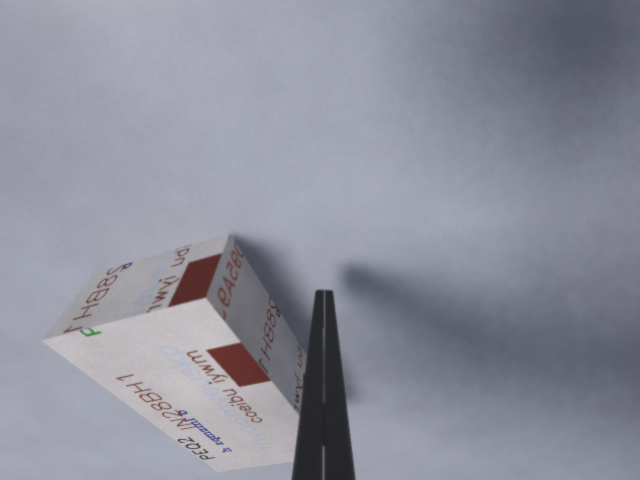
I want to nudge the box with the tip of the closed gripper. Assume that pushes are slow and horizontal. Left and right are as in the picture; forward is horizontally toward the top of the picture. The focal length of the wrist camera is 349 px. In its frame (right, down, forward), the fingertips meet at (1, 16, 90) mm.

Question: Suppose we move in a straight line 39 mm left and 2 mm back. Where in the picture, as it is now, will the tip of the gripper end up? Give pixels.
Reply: (176, 306)

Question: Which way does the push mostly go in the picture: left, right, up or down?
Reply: left

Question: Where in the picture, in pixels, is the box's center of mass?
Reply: (222, 373)

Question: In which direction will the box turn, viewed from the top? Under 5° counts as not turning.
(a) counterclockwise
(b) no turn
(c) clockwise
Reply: a
